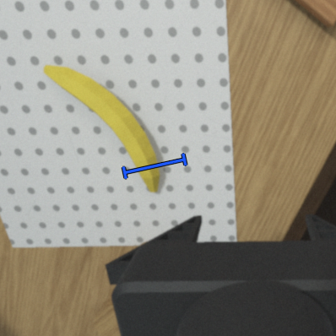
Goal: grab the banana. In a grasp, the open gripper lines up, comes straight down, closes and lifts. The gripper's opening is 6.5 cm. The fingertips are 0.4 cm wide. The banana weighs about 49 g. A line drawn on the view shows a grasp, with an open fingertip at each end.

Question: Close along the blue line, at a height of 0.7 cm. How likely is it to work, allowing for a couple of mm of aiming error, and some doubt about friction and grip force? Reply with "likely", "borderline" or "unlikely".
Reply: likely
